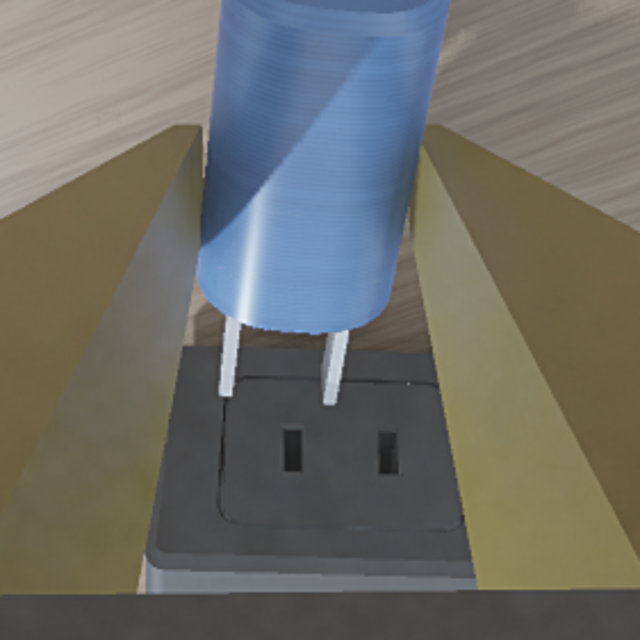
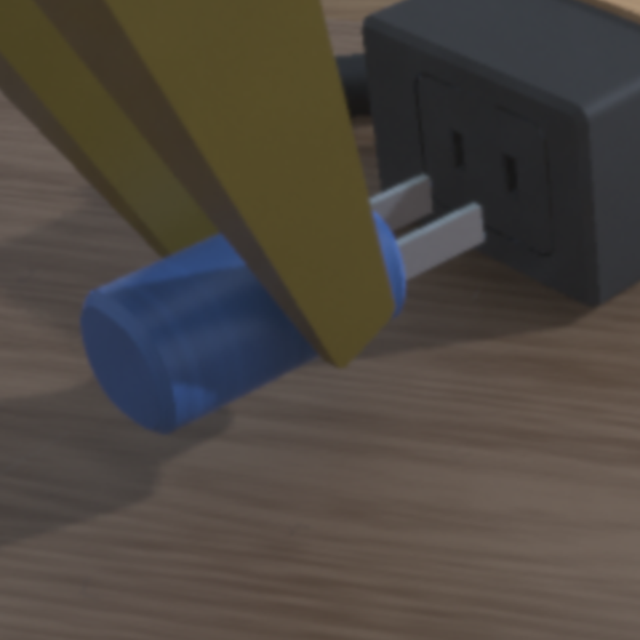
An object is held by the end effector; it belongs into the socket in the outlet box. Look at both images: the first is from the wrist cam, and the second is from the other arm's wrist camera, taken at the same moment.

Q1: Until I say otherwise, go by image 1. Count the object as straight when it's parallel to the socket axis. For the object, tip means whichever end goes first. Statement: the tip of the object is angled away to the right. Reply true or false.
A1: false

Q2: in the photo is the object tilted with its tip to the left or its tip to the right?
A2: left

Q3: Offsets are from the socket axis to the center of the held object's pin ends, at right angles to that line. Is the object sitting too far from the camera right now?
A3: No

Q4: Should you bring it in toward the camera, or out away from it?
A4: Out away from it

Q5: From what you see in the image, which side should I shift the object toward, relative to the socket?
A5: The right
